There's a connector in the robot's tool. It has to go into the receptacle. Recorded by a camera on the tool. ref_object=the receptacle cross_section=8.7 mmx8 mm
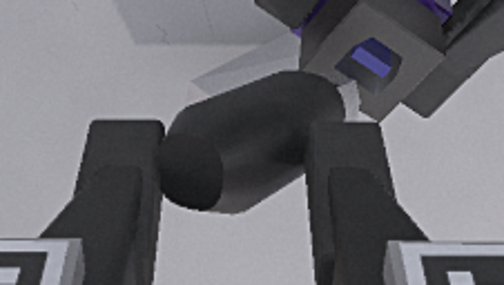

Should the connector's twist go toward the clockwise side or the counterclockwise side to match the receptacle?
clockwise

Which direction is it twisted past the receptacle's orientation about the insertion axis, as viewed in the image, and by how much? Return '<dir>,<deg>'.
counterclockwise,35

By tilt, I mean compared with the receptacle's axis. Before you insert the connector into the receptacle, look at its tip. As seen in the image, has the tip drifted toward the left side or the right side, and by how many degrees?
The right side, 21 degrees

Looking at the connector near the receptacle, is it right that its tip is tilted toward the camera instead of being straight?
No

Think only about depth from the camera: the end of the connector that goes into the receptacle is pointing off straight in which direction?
Away from the camera

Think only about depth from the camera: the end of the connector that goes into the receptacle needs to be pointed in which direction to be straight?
Toward the camera

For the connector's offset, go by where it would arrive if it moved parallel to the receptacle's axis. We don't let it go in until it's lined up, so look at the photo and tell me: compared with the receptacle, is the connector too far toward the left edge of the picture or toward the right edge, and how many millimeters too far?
Toward the left edge, 5.5 mm

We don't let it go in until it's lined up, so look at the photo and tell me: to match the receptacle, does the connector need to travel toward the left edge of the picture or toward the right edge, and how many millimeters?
Toward the right edge, 5.5 mm

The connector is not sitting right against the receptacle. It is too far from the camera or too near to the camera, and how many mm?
Too far from the camera, by 0.9 mm.

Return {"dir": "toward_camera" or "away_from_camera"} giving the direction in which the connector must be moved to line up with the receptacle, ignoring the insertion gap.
{"dir": "toward_camera"}

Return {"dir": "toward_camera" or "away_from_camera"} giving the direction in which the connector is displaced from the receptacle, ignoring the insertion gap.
{"dir": "away_from_camera"}
